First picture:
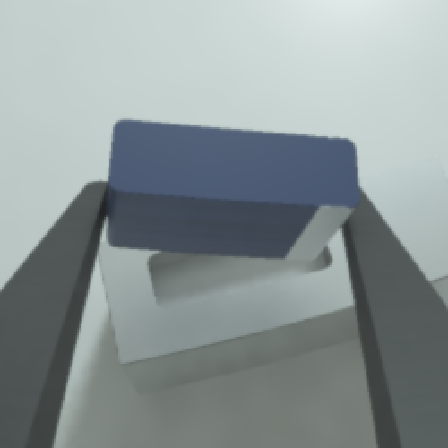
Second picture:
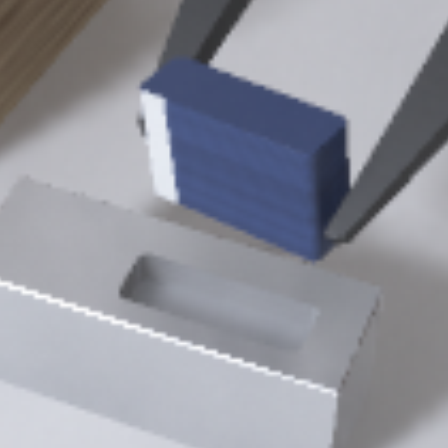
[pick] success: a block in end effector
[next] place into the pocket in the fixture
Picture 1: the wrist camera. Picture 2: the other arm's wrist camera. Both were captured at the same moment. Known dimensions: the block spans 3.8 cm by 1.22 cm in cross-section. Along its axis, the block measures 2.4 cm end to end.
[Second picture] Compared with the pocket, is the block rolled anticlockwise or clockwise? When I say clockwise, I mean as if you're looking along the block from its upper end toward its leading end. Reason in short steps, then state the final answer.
Across its leading end, its midline runs from (171, 174) to (337, 245)
Matched to the pocket, that would run from (157, 190) to (349, 227)
So it's rolled about 16° clockwise
Answer: clockwise

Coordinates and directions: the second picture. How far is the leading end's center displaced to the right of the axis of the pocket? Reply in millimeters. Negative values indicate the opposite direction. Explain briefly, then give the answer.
Leading end at (251, 208), pocket at (217, 302)
Gap along the axis ≈ 27.9 mm
Pushed straight in, it lands at (246, 305)
Its miss has a component of 29.2 px to the right
Scale that way ≈ 5.06 px/mm
Offset = 29.2 / 5.06 = 5.8 mm
Answer: 5.8

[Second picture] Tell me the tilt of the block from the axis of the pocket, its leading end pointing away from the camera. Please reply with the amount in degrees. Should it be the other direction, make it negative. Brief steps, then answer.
Leading end at (251, 208)
20 mm back along its center line: (242, 122)
If it were straight, that would be at (255, 130)
The difference has a component of 8.6 px further from the camera
At about 3.95 px/mm, that's 8.6 / 3.95 = 2.2 mm
Its upper end leans asin(2.2 / 20) = 6° that way, so its leading end points nearer to the camera
Answer: -6
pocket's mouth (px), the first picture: (239, 262)
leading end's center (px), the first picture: (214, 223)
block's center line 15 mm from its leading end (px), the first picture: (227, 189)
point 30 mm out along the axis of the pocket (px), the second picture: (220, 197)
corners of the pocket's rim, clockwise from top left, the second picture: (141, 251), (320, 307), (298, 355), (115, 296)
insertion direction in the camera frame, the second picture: [-0.01, 0.66, 0.75]
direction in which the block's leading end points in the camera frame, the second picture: [0.10, 0.74, 0.67]
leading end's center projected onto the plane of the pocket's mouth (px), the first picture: (216, 274)

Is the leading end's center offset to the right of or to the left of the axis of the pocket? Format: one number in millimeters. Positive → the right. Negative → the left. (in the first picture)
-5.0
